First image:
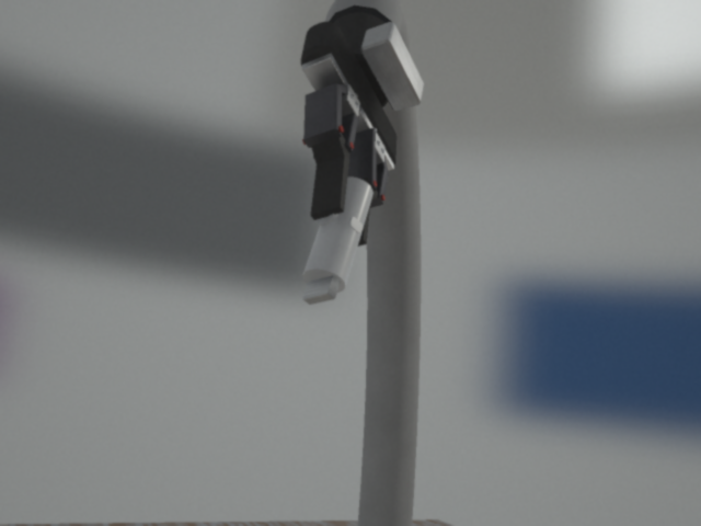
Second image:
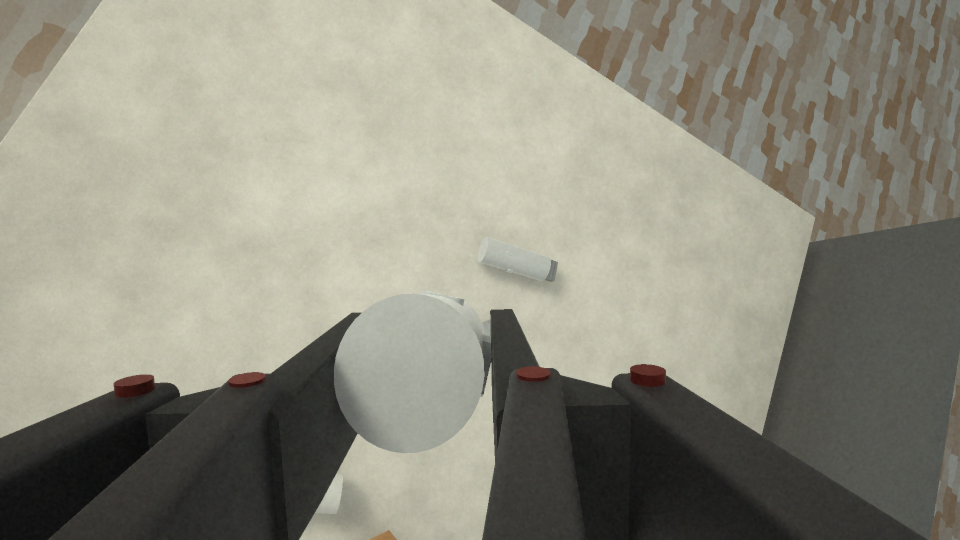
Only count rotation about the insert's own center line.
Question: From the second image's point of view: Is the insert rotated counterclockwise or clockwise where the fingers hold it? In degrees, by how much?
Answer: Clockwise, 14°
